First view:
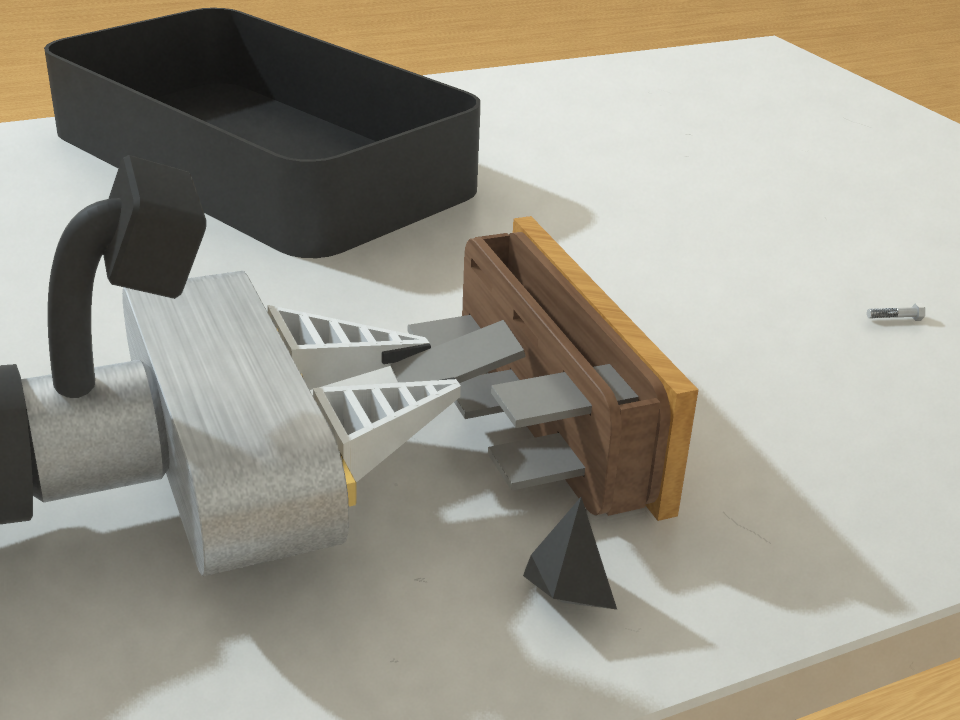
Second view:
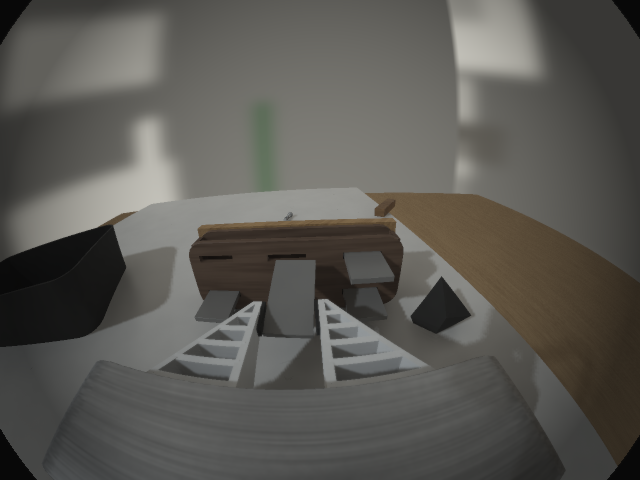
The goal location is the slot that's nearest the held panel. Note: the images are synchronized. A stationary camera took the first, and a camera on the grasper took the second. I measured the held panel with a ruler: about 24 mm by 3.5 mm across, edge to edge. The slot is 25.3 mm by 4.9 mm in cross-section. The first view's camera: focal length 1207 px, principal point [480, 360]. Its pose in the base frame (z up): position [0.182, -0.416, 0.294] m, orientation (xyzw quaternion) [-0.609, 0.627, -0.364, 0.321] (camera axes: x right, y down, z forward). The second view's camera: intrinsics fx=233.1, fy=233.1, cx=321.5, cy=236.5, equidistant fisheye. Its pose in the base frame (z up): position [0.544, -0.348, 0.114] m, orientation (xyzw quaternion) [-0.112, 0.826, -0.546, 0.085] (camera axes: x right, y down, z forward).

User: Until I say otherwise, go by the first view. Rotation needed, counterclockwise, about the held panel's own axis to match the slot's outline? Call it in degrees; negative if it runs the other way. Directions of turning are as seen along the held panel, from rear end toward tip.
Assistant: 0
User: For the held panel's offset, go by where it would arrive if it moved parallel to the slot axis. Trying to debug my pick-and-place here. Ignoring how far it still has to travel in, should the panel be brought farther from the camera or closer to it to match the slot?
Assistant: Farther
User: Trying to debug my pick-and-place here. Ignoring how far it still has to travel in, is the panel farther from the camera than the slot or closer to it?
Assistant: Closer
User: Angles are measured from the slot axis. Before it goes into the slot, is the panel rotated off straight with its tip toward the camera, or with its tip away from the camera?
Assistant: It's rotated with its tip toward the camera.
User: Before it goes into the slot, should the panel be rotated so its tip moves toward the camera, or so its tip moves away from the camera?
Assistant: It should be rotated so its tip moves away from the camera.
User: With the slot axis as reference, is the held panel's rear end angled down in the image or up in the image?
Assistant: down
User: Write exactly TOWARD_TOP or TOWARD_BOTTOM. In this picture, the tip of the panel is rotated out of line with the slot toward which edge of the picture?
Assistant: TOWARD_TOP
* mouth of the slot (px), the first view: [525, 329]
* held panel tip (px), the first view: [514, 337]
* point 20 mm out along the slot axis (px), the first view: [479, 336]
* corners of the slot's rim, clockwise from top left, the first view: [513, 309], [538, 339], [537, 349], [513, 319]
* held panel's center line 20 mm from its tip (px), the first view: [468, 356]
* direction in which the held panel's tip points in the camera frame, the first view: [0.92, -0.37, 0.13]
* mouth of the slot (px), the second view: [286, 257]
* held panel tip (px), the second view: [295, 261]
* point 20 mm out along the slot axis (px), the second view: [282, 274]
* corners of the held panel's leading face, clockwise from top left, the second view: [276, 259], [315, 259], [315, 263], [276, 263]
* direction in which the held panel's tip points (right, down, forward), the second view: [0.00, -0.63, 0.78]
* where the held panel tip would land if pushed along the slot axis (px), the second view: [296, 255]
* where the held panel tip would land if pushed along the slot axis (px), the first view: [532, 334]
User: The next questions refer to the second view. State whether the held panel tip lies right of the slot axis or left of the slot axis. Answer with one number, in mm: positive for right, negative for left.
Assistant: 6.2
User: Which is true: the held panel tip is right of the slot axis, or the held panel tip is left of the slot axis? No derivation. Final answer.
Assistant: right
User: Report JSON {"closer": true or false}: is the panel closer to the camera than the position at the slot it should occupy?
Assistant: {"closer": true}
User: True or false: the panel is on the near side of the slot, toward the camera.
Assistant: True
